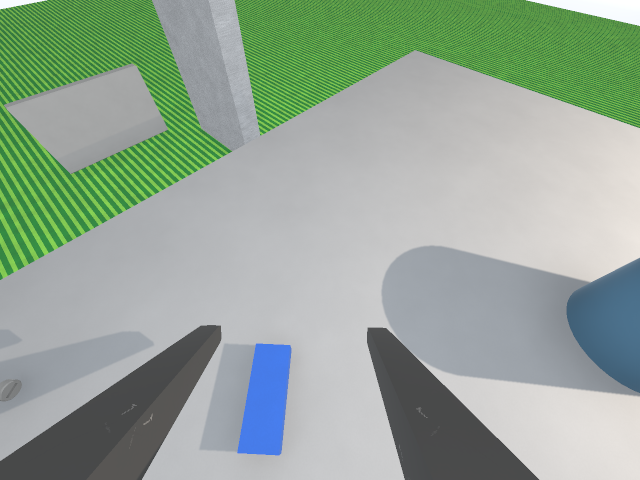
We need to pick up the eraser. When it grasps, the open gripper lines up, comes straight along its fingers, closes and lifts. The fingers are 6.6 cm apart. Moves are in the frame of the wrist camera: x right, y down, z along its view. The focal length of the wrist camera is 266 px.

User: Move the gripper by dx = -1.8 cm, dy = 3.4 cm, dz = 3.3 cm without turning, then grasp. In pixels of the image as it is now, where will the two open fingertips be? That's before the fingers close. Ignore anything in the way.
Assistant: (210, 371) and (325, 373)

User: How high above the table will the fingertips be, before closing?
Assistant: 2.0 cm

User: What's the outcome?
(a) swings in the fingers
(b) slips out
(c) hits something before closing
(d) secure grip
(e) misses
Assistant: e

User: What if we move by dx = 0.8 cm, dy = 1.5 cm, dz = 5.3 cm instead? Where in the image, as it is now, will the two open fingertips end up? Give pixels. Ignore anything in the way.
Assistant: (263, 327) and (365, 328)
